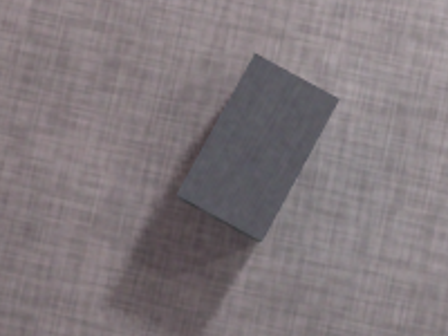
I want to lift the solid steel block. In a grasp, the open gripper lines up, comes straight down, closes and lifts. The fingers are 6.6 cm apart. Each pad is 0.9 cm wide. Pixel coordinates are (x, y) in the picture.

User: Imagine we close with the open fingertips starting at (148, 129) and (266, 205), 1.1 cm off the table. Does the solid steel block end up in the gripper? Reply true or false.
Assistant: false
